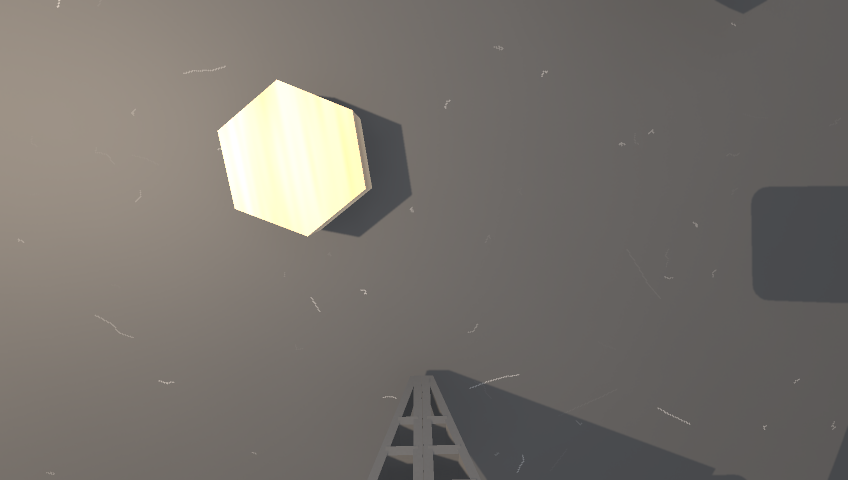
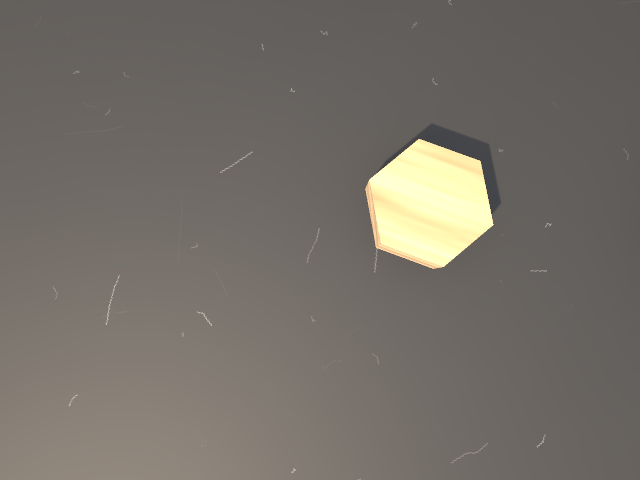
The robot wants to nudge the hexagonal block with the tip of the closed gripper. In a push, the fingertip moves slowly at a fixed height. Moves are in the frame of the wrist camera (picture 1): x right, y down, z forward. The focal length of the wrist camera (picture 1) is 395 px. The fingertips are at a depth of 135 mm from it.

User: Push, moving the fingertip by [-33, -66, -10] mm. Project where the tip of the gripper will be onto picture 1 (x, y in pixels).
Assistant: [316, 186]

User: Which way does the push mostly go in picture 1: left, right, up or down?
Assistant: up

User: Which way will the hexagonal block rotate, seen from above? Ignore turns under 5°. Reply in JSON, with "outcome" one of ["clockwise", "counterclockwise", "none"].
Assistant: {"outcome": "none"}

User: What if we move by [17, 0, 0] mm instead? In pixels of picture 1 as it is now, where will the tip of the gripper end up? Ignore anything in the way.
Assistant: [471, 382]

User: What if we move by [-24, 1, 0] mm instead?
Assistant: [350, 385]
